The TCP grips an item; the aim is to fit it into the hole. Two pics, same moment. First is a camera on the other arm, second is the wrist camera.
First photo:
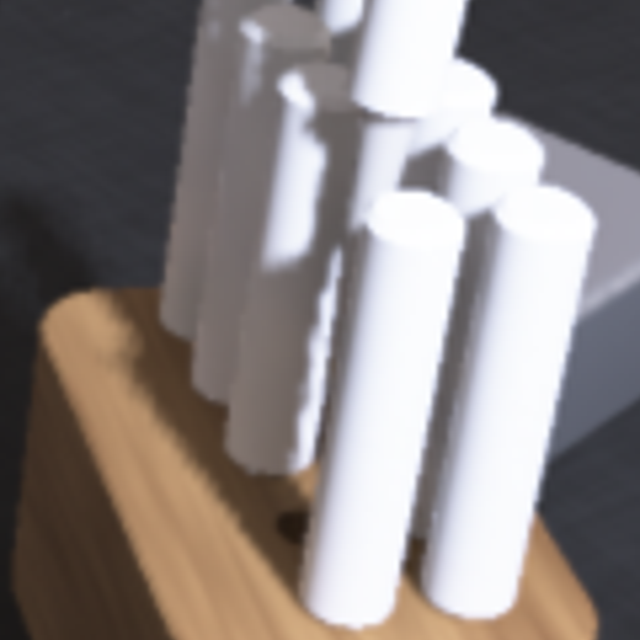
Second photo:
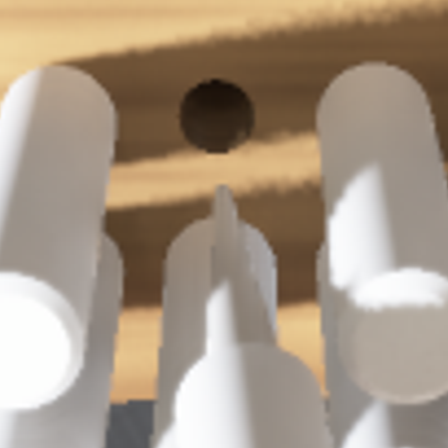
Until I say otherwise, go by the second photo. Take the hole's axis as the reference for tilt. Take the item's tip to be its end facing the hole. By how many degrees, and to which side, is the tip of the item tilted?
3.6° to the left

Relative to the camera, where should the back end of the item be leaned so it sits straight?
Toward the camera
